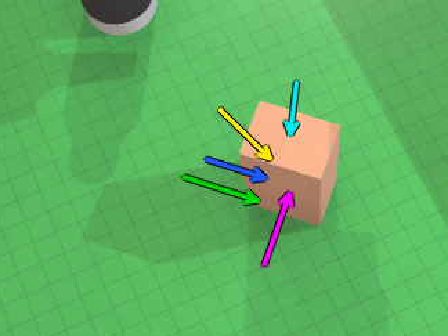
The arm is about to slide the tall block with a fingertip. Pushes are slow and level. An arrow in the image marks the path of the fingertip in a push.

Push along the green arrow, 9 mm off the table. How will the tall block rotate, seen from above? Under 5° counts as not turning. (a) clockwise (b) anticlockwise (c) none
b
